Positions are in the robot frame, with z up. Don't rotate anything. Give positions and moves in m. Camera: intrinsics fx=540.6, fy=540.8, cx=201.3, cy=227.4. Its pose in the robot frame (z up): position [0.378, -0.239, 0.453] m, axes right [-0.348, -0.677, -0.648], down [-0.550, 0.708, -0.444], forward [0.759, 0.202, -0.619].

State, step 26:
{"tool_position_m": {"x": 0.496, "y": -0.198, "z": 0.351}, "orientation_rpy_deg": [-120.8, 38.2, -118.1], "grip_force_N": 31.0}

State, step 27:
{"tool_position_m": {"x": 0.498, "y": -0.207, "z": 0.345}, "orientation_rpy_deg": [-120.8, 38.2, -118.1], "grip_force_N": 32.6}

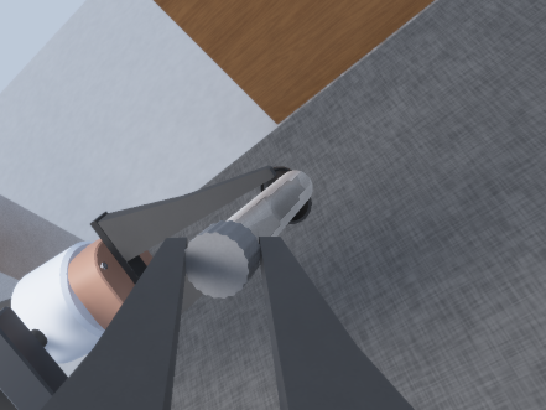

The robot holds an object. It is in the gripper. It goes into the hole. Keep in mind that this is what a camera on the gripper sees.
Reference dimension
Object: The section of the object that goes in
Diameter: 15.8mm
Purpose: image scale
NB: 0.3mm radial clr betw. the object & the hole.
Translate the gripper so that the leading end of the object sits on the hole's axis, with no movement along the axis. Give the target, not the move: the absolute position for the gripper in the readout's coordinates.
{"x": 0.494, "y": -0.199, "z": 0.339}
